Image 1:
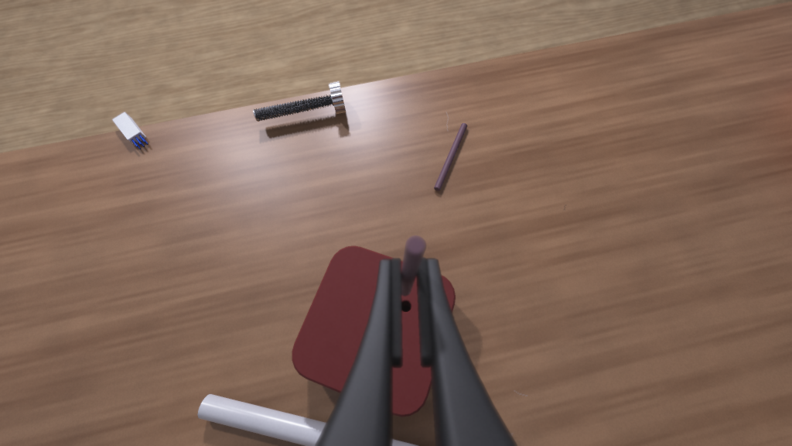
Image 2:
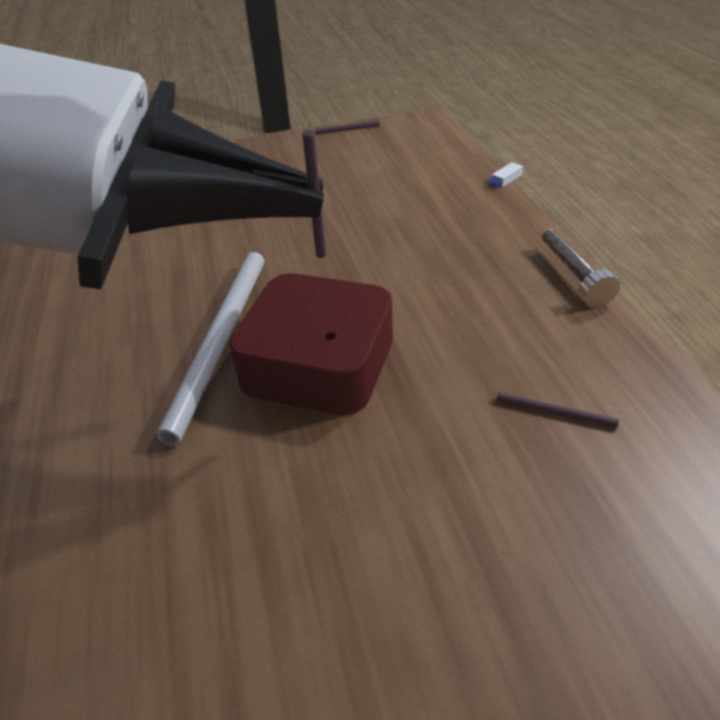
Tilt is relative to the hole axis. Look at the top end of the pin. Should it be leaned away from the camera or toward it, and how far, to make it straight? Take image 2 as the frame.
Away from the camera, 3 degrees
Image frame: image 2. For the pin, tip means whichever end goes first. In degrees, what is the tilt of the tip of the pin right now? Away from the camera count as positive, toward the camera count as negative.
+3°
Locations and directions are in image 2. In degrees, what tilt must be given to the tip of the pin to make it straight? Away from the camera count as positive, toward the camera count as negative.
-3°
